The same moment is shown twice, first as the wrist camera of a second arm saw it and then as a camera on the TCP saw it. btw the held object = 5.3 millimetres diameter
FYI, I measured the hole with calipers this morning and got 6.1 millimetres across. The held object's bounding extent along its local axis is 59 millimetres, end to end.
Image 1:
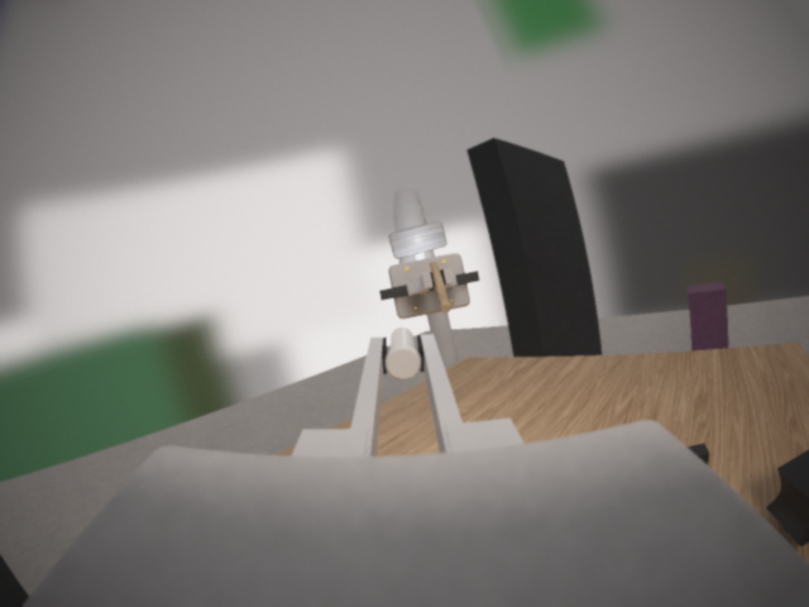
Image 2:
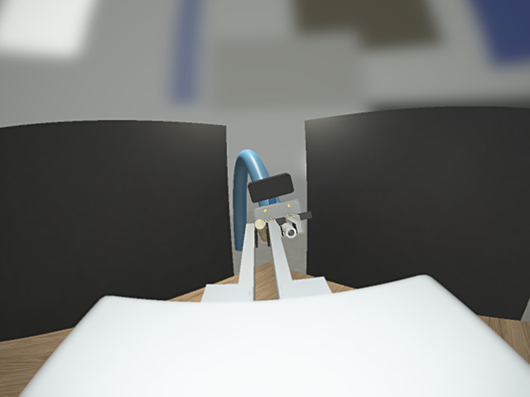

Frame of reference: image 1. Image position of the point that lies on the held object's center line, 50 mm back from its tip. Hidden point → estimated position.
(435, 269)
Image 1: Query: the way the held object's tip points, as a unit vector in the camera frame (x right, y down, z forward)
[0.03, 0.50, -0.87]
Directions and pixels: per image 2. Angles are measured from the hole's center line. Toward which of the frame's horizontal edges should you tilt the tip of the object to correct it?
Toward the top edge
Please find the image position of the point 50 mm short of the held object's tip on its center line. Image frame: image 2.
(260, 227)
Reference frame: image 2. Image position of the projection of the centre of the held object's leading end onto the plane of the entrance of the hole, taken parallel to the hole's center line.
(264, 233)
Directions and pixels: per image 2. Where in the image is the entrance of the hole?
(291, 232)
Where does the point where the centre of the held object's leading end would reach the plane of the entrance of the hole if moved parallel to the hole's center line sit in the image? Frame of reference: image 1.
(455, 324)
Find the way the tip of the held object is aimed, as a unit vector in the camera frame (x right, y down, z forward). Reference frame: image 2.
[0.05, 0.30, 0.95]
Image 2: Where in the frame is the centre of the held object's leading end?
(264, 238)
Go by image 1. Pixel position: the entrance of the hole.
(401, 337)
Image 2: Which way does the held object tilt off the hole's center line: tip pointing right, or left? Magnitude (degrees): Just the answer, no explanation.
right, 3.7 deg
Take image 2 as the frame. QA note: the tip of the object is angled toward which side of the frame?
Right
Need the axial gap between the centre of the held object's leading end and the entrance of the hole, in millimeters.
29.8 mm
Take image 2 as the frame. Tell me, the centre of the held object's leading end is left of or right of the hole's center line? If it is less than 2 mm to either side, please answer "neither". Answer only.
left
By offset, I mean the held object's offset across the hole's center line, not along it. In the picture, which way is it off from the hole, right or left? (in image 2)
left
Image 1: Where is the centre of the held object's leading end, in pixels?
(446, 308)
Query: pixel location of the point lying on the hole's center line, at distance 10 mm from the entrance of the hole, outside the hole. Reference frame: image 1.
(401, 331)
